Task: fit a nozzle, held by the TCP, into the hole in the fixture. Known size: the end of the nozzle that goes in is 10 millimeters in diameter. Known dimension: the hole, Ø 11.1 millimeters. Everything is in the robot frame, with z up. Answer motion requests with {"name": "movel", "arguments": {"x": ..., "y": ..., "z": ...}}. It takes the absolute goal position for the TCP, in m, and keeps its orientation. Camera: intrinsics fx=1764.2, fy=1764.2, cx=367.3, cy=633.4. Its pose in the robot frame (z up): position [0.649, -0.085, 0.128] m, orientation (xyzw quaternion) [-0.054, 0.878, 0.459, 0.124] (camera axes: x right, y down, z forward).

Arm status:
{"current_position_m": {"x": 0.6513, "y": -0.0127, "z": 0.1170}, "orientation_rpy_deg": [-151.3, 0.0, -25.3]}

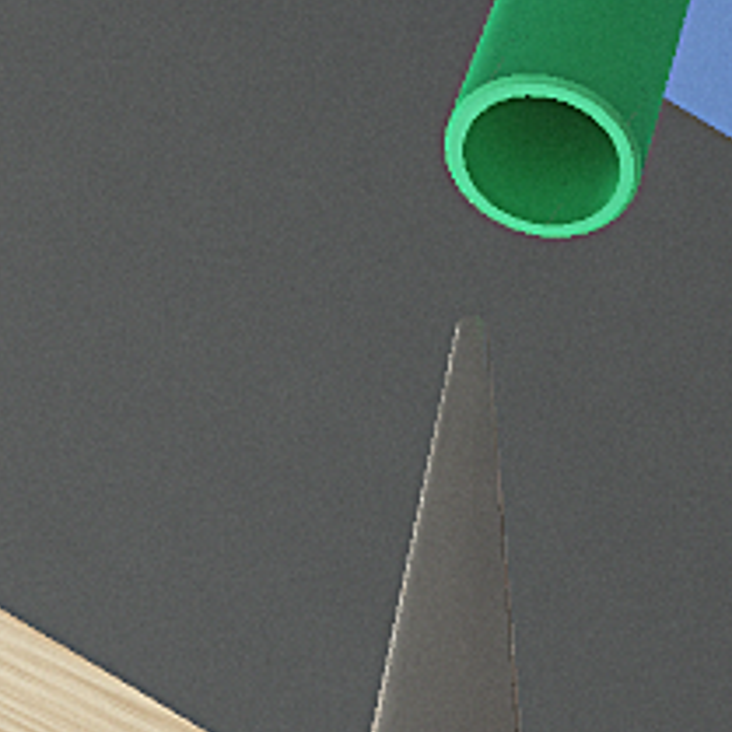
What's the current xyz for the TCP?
{"x": 0.6513, "y": -0.0127, "z": 0.1170}
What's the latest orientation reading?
[-151.3, 0.0, -25.3]
